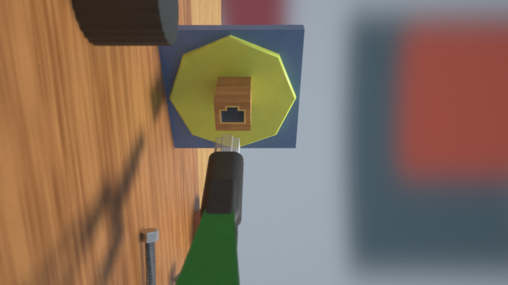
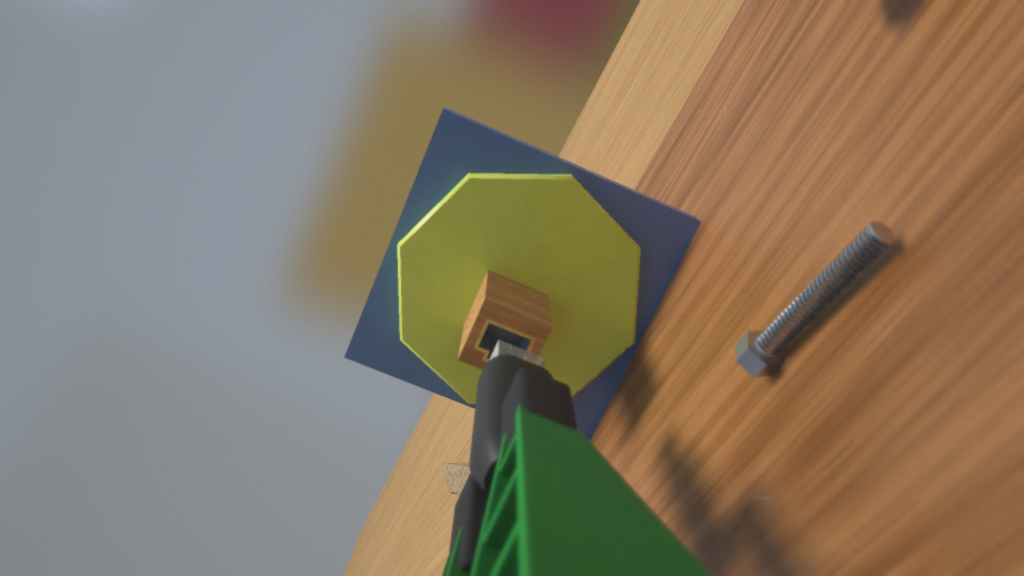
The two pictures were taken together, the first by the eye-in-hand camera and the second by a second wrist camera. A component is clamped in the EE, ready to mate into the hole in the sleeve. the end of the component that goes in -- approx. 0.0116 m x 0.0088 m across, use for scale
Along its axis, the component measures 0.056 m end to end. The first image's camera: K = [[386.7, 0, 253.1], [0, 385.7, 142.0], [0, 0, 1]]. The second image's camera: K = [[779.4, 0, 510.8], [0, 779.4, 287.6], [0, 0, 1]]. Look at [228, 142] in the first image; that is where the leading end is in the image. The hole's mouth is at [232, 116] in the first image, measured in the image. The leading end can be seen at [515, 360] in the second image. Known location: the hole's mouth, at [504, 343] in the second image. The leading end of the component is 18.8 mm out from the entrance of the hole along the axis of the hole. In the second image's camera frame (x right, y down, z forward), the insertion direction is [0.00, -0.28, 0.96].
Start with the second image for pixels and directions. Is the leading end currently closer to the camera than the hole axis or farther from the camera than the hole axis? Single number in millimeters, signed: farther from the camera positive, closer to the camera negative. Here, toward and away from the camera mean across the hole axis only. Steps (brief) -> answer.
The second image: leading end at [515, 360], hole at [504, 343]
The first image: leading end at [228, 142], hole at [232, 116]
Let g be the gap along the axis, d the offset away from the second image's camera, and s the offset to the right in the second image
s ≈ 2.7 mm
In the second image it looks 4.0 mm out along the axis: 0.35 g + 0.94 d - 0.02 s = 4.0
In the first image it looks 13.2 mm out along the axis: 0.54 g - 0.73 d + 0.42 s = 13.2
Solving: g = 18.7 mm, d = -2.7 mm
Answer: -2.7
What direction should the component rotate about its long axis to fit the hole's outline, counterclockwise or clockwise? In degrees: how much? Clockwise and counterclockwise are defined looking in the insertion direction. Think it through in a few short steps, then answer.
Across its leading end, its midline runs from [493, 351] to [538, 369]
Matched to the hole, that would run from [493, 351] to [538, 369]
So it's rolled about 0°
Answer: 0 deg
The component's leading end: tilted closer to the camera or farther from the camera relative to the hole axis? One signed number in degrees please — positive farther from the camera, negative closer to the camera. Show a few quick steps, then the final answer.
Leading end at [515, 360]
10 mm back along its center line: [516, 376]
If it were straight, that would be at [516, 376]
The difference has a component of 0.0 px farther from the camera
At about 4.1 px/mm, that's 0.0 / 4.1 = 0.0 mm
Its tail end leans asin(0.0 / 10) = 0° that way
Answer: 0
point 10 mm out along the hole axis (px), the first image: [231, 127]
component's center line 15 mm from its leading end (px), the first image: [226, 161]
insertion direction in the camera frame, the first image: [0.01, -0.59, 0.81]
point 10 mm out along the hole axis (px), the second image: [504, 357]
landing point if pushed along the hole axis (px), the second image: [515, 333]
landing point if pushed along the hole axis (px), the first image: [230, 122]
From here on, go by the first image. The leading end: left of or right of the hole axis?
left
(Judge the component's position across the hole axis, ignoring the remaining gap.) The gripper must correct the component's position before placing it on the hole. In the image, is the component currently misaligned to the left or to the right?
To the left
